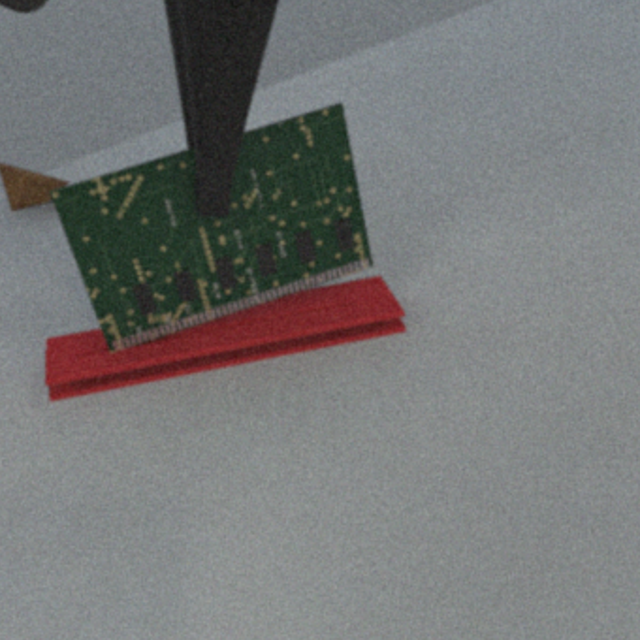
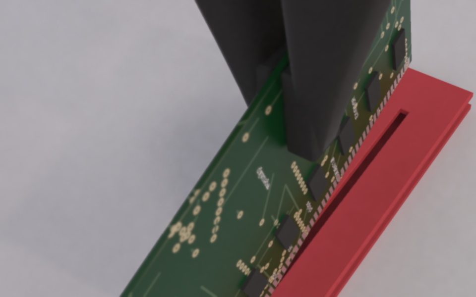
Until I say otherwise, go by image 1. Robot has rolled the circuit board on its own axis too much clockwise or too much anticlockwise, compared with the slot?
anticlockwise
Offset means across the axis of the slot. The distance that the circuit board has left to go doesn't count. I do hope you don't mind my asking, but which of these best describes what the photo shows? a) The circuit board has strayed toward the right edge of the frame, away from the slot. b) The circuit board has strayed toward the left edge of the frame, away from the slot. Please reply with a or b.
a
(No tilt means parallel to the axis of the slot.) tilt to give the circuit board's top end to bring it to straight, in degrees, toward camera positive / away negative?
-2°
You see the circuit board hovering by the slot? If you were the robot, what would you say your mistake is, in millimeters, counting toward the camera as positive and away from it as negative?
-1.2 mm
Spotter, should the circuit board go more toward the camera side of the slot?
Yes
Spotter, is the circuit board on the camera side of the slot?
No
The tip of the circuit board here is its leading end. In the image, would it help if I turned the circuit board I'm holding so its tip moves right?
No
